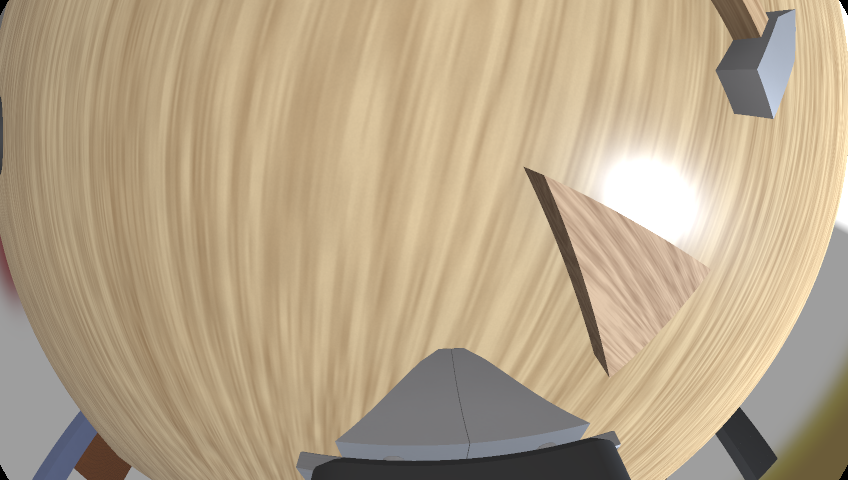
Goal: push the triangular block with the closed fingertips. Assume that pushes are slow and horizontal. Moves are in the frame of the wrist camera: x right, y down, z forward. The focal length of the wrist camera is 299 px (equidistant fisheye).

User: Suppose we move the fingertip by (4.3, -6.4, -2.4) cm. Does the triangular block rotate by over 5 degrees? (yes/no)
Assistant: yes
